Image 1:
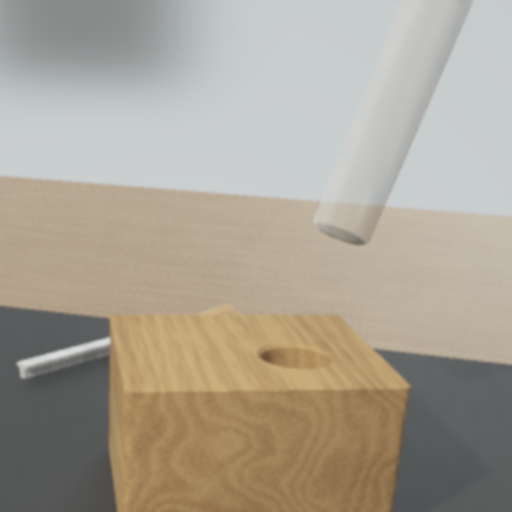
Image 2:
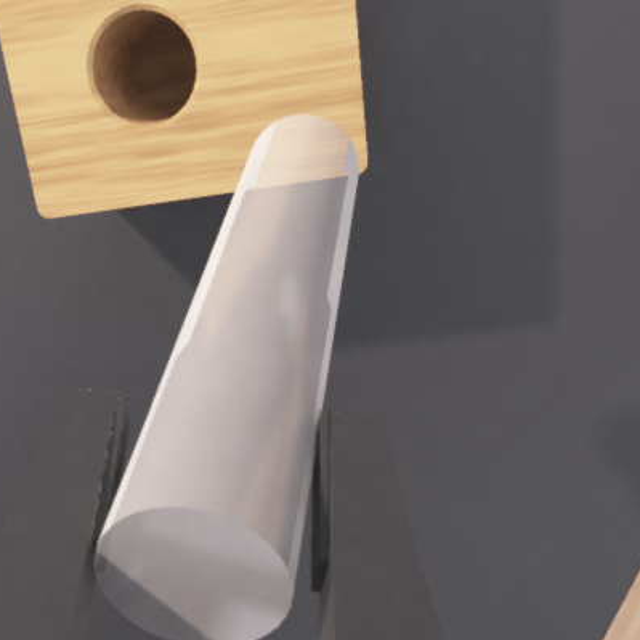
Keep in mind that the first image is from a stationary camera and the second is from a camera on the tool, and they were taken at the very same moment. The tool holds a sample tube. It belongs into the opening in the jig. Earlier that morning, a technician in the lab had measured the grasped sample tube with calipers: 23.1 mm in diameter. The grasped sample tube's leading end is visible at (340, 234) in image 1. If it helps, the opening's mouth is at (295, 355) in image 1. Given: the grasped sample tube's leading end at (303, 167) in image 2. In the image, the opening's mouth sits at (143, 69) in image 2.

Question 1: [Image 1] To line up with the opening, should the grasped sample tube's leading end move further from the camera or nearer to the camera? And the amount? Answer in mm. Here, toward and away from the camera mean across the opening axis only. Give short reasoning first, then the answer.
Tip at (340, 234), opening at (295, 355)
Gap along the axis ≈ 37.2 mm
Pushed straight in, it lands at (330, 325)
Its miss has a component of 33.4 px further from the camera
Scale that way ≈ 0.79 px/mm
Offset = 33.4 / 0.79 = 42.3 mm
Final answer: 42.3 mm nearer
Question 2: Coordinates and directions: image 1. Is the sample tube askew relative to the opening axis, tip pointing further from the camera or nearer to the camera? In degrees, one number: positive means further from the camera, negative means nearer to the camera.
2
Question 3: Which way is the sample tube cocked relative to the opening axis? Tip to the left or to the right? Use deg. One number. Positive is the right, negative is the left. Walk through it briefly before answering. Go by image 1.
Tip at (340, 234)
50 mm back along its center line: (392, 108)
If it were straight, that would be at (354, 100)
The difference has a component of 38.7 px to the right
At about 2.75 px/mm, that's 38.7 / 2.75 = 14.1 mm
Its tail end leans asin(14.1 / 50) = 16° that way, so its tip points to the left
Final answer: -16
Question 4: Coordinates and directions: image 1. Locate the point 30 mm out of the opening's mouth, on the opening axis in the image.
(303, 275)
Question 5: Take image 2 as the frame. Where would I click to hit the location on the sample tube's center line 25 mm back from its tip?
(289, 220)
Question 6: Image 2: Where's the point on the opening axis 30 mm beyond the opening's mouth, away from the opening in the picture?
(119, 72)
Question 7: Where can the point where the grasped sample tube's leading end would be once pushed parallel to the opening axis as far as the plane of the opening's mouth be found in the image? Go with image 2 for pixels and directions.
(306, 149)
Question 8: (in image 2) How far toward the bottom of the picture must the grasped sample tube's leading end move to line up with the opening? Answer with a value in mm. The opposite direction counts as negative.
-18.3
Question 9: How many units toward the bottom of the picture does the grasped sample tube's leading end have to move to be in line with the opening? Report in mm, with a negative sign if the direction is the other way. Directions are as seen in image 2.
-18.3
